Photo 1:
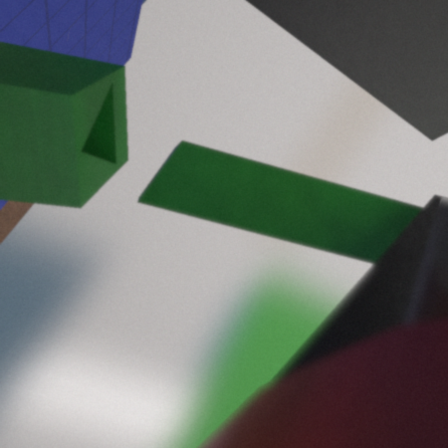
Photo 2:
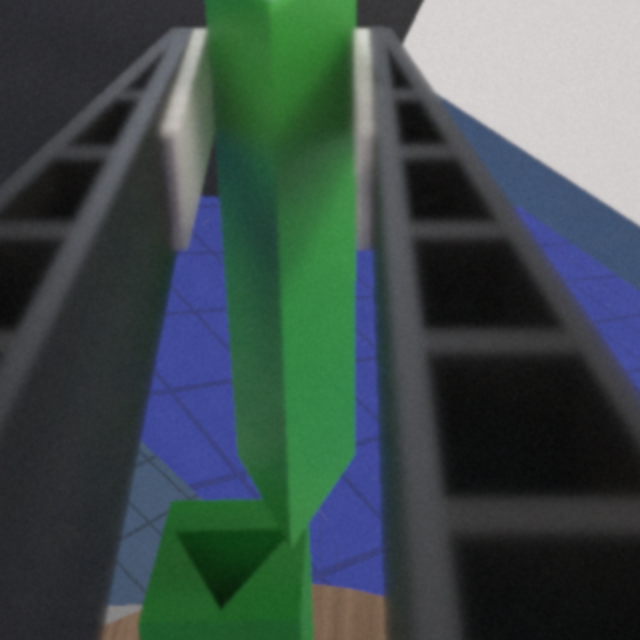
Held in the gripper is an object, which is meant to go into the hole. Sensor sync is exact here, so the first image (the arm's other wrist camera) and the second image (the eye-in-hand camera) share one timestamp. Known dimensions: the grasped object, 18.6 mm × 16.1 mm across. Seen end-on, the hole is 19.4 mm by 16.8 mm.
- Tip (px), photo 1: (162,182)
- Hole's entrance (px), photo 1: (104,132)
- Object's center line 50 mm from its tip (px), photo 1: (375,239)
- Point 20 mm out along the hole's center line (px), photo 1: (209,149)
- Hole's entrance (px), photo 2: (230,554)
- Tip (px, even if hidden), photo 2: (294,488)
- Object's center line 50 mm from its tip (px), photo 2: (285,222)
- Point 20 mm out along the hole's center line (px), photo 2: (223,436)
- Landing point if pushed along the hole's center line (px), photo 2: (297,550)
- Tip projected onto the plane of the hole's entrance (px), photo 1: (108,175)
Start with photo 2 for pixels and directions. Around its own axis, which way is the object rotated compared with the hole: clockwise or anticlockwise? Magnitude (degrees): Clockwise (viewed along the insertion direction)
0 degrees
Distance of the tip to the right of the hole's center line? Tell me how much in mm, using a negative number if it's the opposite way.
+10.4
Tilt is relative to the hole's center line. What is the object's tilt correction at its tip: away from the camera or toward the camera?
The tip needs 15° toward the camera.
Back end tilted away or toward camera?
toward
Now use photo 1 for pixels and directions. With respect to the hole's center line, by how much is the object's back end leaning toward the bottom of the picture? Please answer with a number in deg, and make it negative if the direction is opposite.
+8
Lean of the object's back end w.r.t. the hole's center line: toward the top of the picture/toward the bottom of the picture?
Down
